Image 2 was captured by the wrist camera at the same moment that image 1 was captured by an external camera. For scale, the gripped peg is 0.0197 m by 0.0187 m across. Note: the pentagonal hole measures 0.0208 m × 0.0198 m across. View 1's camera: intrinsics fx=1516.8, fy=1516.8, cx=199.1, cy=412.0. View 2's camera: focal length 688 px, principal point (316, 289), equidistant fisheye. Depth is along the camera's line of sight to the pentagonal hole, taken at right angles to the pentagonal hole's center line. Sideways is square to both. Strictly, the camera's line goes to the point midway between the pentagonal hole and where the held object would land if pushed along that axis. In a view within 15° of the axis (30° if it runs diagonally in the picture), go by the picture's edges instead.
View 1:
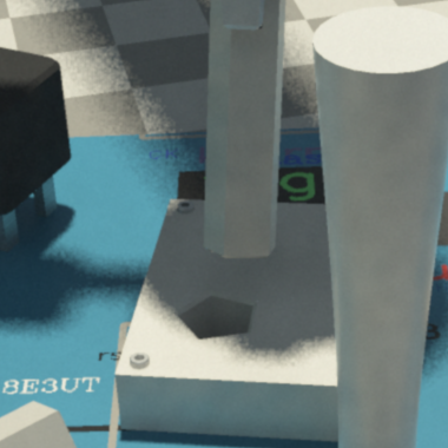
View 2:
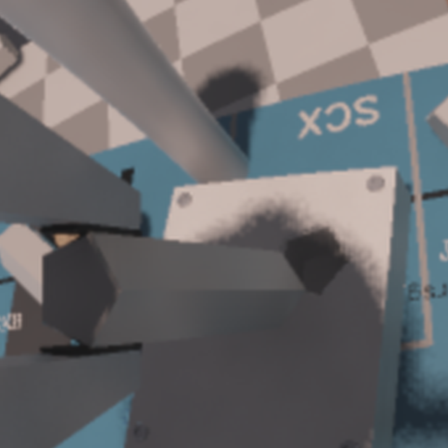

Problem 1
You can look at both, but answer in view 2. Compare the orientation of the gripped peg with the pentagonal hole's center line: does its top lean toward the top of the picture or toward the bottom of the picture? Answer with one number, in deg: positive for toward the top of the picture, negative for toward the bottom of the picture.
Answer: -16
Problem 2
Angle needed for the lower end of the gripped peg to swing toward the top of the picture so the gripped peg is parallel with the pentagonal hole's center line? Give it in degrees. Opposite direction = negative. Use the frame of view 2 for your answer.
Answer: -16
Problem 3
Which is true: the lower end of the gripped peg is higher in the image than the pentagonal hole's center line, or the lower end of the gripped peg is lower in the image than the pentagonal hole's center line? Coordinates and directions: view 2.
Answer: lower
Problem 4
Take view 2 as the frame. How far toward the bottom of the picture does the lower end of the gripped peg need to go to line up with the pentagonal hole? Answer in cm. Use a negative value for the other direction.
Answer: -1.35
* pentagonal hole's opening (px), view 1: (217, 315)
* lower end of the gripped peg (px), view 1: (241, 251)
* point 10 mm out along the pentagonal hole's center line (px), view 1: (215, 284)
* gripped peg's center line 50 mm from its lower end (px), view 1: (248, 62)
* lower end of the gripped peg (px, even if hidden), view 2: (270, 289)
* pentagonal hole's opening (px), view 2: (311, 259)
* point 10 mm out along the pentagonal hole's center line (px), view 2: (297, 244)
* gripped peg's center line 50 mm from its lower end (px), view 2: (156, 289)
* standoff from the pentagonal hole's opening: 1.17 cm
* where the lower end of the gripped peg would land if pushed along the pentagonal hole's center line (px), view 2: (288, 304)
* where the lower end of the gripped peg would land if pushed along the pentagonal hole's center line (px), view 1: (242, 287)
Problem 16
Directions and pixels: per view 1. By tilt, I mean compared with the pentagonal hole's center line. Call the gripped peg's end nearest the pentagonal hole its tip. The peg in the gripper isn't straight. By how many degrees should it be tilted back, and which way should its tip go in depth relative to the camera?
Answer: 20°, tip away from the camera
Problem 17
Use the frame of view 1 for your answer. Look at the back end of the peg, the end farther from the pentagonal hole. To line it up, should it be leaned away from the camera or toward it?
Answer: Toward it
